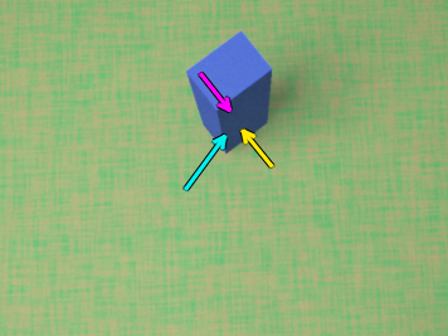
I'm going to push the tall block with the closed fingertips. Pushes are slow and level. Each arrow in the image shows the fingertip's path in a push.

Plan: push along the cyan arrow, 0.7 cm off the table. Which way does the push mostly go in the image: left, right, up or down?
up

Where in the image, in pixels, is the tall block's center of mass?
(232, 100)

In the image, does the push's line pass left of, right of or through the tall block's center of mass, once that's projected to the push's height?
Through it

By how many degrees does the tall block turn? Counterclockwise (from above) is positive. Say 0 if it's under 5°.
0
